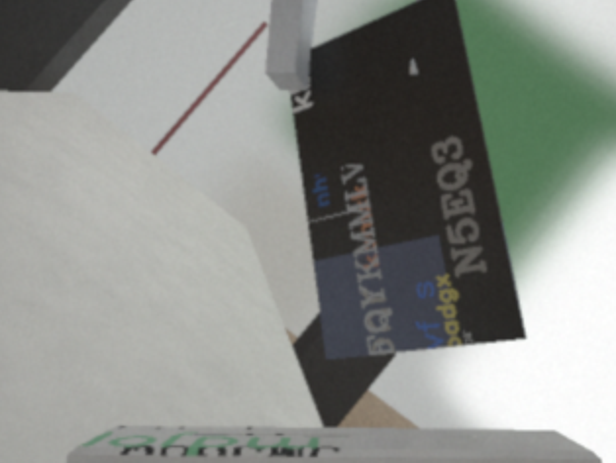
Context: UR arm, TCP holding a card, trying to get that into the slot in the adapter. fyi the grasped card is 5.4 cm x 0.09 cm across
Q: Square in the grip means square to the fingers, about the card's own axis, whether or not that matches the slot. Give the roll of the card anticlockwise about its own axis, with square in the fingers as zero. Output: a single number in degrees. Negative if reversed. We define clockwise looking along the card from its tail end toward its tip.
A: -21.6
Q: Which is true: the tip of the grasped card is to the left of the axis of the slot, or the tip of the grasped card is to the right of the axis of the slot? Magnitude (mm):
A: 17.9 mm right
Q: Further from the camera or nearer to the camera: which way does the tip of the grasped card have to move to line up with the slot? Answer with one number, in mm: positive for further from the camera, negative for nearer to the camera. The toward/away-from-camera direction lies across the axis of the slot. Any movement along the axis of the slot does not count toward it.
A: -27.3
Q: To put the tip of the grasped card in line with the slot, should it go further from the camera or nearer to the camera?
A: Nearer
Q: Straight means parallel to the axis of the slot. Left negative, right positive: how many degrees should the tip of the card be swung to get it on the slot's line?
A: -9.0°
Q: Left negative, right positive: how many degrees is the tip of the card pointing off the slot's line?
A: 9.0°
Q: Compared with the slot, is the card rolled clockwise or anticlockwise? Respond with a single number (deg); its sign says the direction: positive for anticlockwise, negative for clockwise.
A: -34.8
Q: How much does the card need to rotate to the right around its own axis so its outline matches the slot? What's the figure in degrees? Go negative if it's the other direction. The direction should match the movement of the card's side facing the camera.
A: 34.8
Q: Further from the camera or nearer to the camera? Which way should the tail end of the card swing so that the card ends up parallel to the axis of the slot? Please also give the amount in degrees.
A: 0.6° further
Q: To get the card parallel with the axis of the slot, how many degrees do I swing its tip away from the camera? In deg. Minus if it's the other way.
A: -0.6
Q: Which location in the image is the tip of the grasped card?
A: (417, 350)
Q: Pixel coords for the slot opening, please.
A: (333, 435)
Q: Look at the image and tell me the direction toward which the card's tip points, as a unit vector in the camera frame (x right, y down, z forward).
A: [0.15, 0.96, -0.22]
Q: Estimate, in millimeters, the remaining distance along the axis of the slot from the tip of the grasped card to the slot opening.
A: 14.1 mm
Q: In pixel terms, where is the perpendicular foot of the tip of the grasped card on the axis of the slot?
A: (334, 358)
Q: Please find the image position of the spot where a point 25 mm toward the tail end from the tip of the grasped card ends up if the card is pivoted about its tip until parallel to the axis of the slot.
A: (415, 246)
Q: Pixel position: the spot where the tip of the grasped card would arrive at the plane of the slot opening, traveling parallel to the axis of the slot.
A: (418, 412)
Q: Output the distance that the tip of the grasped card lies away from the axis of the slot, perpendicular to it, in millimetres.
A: 32.7
